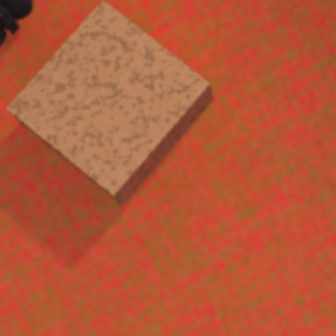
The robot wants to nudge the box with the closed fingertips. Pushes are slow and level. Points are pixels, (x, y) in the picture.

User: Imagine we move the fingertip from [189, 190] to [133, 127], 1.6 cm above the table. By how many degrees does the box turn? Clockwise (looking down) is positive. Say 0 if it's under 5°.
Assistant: 0
